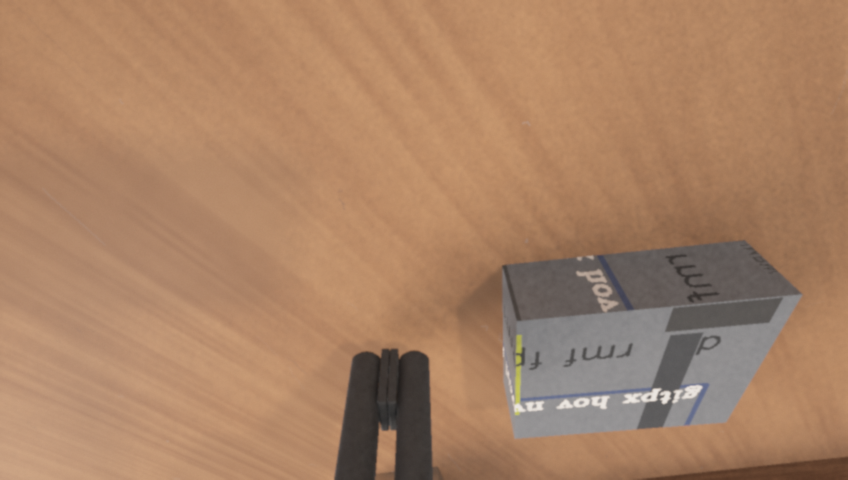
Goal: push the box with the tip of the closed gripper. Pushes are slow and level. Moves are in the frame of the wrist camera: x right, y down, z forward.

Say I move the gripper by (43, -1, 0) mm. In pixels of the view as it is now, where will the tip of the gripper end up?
(532, 359)

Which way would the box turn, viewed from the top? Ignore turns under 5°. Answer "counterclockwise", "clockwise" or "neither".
neither
